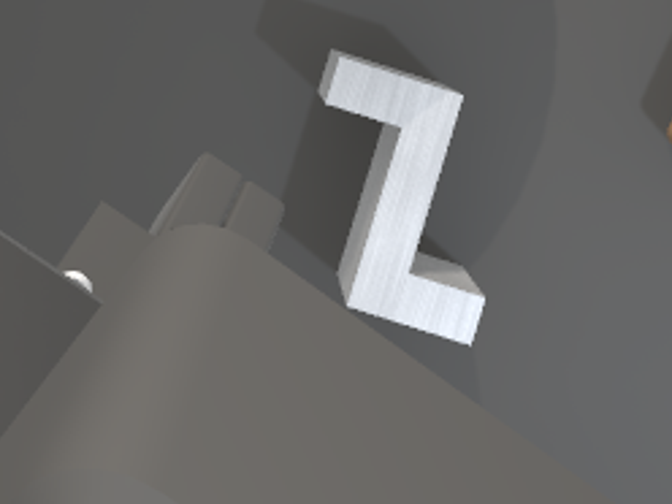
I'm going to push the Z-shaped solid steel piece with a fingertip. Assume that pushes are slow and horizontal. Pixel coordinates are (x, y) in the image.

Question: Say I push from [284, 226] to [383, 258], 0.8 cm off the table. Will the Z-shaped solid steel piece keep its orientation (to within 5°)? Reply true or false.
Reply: false
